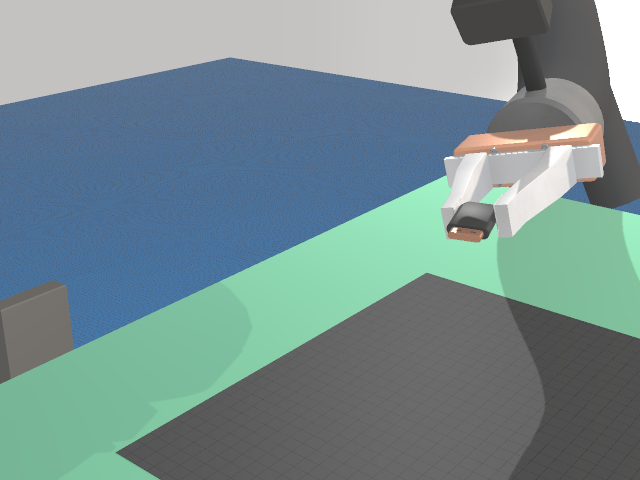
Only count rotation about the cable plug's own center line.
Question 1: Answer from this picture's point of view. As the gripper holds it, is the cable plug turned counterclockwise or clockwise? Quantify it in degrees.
Clockwise, 13°
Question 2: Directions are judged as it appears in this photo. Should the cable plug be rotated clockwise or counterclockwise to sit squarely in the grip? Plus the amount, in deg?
Counterclockwise, 13°
